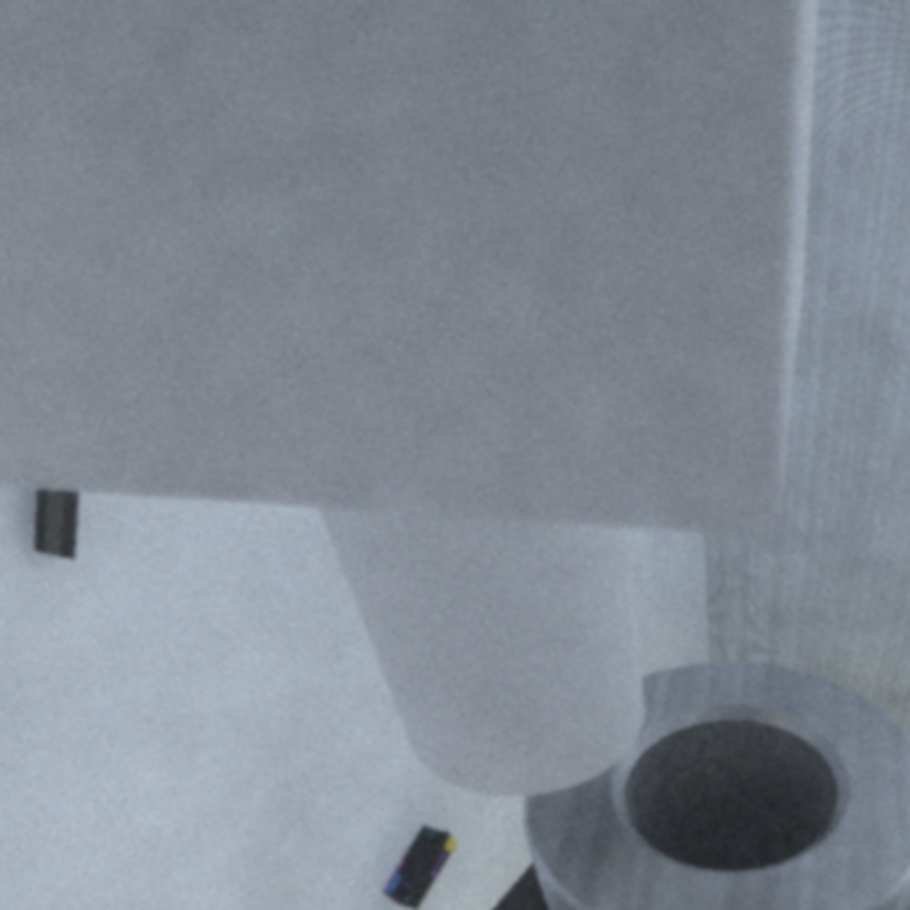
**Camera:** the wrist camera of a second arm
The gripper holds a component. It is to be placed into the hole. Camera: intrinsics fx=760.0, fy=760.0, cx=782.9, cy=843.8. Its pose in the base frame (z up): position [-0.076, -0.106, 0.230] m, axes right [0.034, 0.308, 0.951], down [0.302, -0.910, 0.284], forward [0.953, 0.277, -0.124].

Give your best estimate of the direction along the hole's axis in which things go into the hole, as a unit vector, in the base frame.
[0.91, -0.40, 0.06]

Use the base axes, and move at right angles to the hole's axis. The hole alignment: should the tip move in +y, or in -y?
+y

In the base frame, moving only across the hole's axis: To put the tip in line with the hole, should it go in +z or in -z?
+z
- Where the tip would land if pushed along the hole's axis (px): (546, 776)

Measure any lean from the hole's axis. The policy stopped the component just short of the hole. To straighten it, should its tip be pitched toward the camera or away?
Its tip should be pitched away from the camera.

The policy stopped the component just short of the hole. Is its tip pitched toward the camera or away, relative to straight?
Its tip is pitched toward the camera.

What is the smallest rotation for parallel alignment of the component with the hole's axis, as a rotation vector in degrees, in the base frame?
[0, 0, 3]
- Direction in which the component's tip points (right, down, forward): [-0.05, 0.69, 0.72]
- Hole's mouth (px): (731, 780)
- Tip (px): (532, 724)
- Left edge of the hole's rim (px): (623, 794)
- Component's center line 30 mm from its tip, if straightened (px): (383, 180)
